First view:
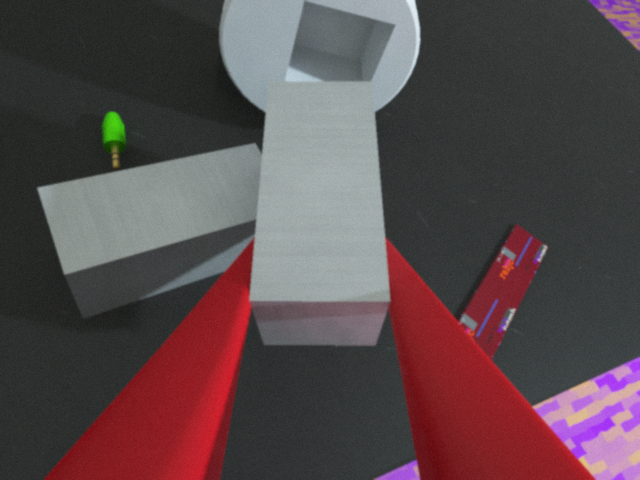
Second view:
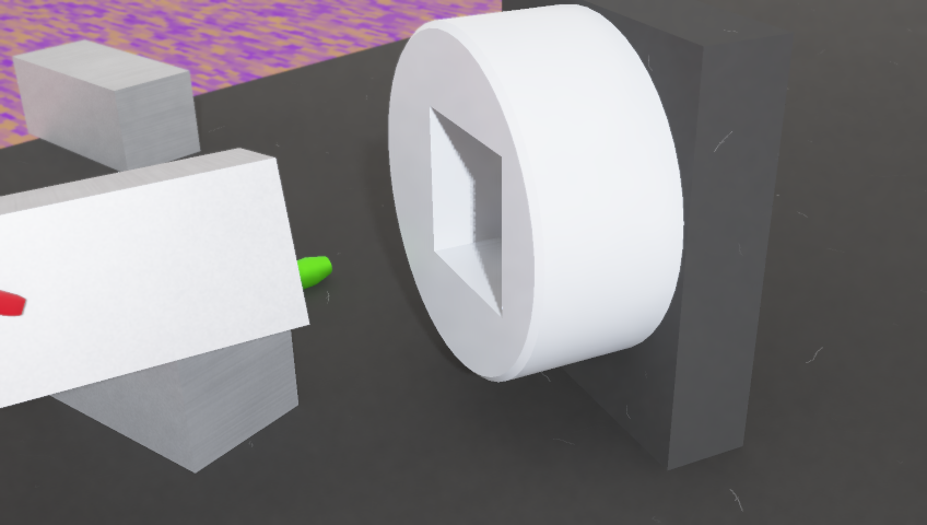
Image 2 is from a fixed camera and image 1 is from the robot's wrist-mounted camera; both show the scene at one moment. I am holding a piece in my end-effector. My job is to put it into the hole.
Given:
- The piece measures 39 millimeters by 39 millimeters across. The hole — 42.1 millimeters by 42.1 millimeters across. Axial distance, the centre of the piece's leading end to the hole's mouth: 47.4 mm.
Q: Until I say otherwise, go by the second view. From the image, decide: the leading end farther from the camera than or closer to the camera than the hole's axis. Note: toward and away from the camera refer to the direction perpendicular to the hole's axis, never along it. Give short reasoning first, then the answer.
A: The second view: leading end at x=272, y=231, hole at x=464, y=208
The first view: leading end at x=320, y=119, hole at x=337, y=54
Let g be the gap along the axis, d the offset away from the second view's camera, and s the offset downward in the second view
s ≈ -3.6 mm
In the second view it looks 46.8 mm out along the axis: 0.93 g + 0.38 d = 46.8
In the first view it looks -7.9 mm across the axis (right is positive): -0.99 d + 0.12 s = -7.9
Solving: g = 47.2 mm, d = 7.5 mm
Answer: Farther
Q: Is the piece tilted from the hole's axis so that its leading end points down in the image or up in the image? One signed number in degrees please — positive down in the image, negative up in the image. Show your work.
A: Leading end at x=272, y=231
50 mm back along its center line: x=58, y=281
If it were straight, that would be at x=56, y=273
The difference has a component of 8.4 px down in the image
At about 4.44 px/mm, that's 8.4 / 4.44 = 1.9 mm
Its tail end leans asin(1.9 / 50) = 2° that way, so its leading end points up in the image
Answer: -2
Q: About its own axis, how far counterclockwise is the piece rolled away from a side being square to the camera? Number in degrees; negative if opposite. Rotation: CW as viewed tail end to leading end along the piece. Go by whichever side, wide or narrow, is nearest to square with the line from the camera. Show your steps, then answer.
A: Across its leading end, its midline runs from x=256, y=152 to x=288, y=307
Square to the camera, that would run from x=253, y=152 to x=292, y=309
So it's rolled about 10° clockwise
Answer: -10
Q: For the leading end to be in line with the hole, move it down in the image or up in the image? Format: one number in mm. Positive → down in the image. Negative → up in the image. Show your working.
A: Leading end at x=272, y=231, hole at x=464, y=208
Gap along the axis ≈ 47.4 mm
Pushed straight in, it lands at x=451, y=196
Its miss has a component of 14.3 px up in the image
Scale that way ≈ 3.91 px/mm
Offset = 14.3 / 3.91 = 3.7 mm
Answer: 3.7
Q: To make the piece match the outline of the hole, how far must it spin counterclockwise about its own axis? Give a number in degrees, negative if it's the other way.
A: -15
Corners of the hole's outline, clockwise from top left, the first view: x=304, y=0, x=395, y=24, x=363, y=98, x=284, y=80
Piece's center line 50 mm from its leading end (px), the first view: x=320, y=220
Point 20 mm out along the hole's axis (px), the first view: x=338, y=81
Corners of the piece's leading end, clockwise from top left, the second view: x=239, y=147, x=275, y=157, x=309, y=324, x=270, y=293
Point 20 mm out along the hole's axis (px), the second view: x=390, y=223
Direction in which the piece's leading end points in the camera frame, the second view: [0.90, -0.24, 0.36]
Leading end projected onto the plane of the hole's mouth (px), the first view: x=320, y=49
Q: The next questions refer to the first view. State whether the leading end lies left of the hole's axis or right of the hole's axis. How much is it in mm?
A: Left, 8.0 mm
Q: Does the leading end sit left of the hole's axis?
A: Yes
